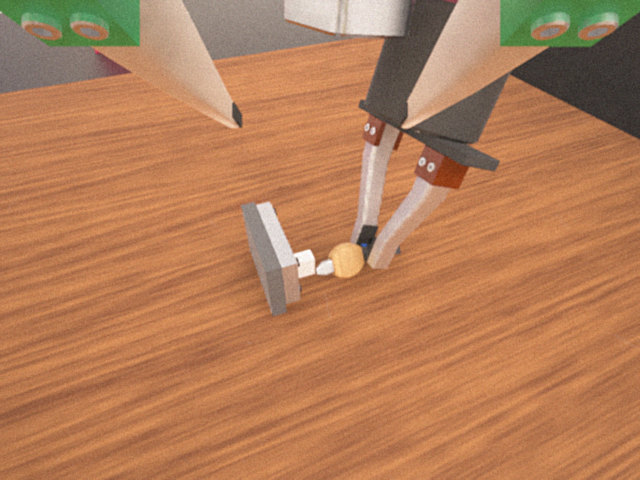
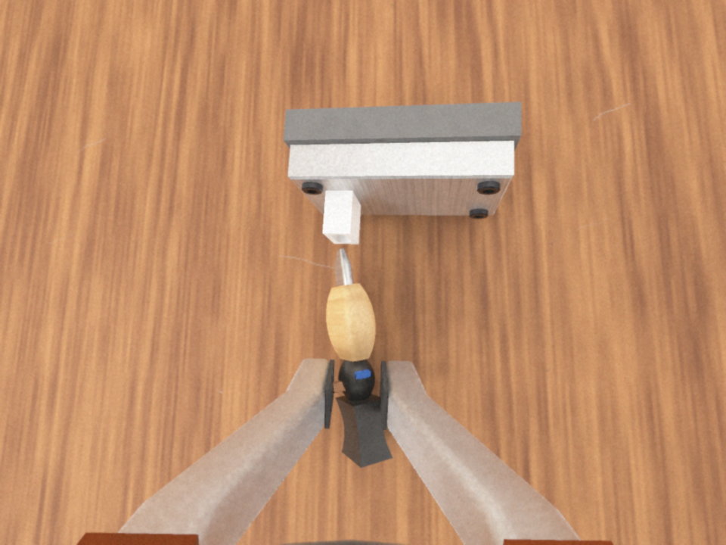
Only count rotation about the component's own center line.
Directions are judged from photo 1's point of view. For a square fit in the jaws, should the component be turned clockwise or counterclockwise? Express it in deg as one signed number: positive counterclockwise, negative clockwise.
-22
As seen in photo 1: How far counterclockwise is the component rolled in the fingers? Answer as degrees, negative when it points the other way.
22
